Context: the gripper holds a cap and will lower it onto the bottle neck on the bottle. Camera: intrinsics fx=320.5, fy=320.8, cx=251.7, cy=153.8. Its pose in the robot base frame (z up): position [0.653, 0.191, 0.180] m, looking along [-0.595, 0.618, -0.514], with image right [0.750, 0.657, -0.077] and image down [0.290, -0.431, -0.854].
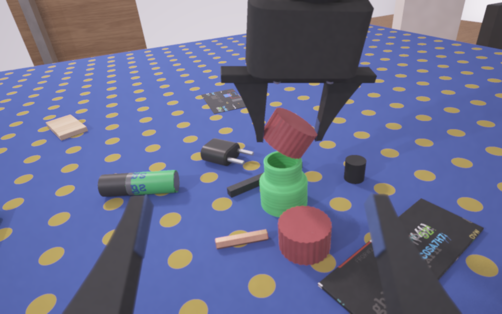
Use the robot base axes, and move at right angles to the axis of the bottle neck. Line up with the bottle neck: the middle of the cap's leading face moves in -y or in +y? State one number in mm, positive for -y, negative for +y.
1.5

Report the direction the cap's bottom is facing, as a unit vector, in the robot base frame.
[-0.39, -0.40, -0.83]

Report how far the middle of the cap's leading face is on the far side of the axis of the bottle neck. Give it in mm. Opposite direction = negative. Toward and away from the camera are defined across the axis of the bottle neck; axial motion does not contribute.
2.1

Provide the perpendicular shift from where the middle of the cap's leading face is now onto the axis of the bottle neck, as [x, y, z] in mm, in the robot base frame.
[1.6, -1.5, 0.0]

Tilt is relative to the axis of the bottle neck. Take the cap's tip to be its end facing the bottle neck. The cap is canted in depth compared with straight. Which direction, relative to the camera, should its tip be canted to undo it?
Away from the camera

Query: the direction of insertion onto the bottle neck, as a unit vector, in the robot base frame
[0.00, 0.00, -1.00]

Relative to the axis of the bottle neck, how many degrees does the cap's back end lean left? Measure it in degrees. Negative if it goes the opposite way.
-33.6

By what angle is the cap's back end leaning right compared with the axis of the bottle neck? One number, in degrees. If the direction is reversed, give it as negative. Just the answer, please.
33.6

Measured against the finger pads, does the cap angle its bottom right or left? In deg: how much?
Left, 27.6°

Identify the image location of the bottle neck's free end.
x=282, y=159

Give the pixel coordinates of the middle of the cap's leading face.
x=281, y=143

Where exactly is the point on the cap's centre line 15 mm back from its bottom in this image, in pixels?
x=292, y=128

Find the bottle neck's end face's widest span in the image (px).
37 px

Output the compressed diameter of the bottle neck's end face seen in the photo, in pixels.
19 px

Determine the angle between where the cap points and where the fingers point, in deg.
28.7°

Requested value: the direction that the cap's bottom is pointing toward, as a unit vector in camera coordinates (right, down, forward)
[-0.49, 0.77, 0.41]

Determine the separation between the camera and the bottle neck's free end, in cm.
25.6 cm

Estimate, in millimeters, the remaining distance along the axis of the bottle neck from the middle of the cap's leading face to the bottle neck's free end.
13.5 mm

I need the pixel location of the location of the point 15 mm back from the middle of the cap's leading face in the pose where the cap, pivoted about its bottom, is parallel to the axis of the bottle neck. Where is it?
x=281, y=126

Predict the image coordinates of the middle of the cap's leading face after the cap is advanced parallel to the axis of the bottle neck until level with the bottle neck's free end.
x=282, y=158
